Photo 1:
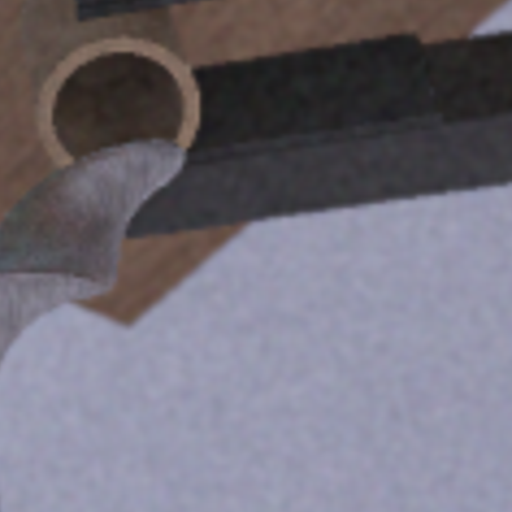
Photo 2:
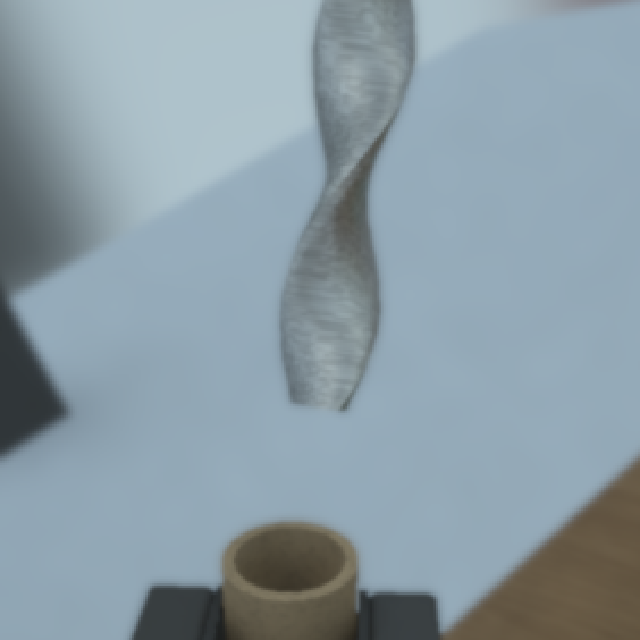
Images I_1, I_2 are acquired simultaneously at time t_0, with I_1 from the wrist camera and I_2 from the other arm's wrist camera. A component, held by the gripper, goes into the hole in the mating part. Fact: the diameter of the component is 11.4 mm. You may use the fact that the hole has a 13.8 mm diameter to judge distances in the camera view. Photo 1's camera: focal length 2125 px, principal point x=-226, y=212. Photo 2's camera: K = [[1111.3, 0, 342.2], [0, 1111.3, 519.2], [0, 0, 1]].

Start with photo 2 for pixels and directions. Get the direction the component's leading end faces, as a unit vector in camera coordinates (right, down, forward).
[-0.13, 0.98, 0.12]
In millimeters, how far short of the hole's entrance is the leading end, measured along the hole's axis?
21 mm
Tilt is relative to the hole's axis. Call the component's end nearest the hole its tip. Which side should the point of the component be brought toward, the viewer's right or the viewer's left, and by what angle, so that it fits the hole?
The viewer's right, 8°
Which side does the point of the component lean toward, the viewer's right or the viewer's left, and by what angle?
The viewer's left, 8°
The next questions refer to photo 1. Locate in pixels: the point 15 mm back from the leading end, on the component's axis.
x=74, y=235
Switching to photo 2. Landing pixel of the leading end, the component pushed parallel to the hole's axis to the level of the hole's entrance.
x=318, y=559
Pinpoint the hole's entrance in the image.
x=289, y=558
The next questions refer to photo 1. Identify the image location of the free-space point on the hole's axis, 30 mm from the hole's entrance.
x=153, y=247
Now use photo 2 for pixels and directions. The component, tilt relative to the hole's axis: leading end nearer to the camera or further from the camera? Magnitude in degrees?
26° nearer
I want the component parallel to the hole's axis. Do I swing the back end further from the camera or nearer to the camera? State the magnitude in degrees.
26° nearer
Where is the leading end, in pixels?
x=317, y=407
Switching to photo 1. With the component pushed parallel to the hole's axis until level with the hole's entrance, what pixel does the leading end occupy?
x=111, y=83
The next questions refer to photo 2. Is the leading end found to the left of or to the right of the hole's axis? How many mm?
4 mm right
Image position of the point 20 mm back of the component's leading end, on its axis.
x=341, y=227
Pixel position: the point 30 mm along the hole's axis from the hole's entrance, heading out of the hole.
x=284, y=333
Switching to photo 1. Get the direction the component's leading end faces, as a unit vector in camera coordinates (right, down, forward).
[0.49, -0.39, 0.78]
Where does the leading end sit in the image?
x=135, y=171
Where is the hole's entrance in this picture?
x=118, y=113
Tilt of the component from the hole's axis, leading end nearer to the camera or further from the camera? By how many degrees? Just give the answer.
9° further
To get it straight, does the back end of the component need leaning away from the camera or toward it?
Away from the camera
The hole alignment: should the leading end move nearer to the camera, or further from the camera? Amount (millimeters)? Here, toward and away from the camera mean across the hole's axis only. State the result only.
4 mm further
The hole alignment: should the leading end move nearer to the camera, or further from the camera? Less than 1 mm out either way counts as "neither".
Further
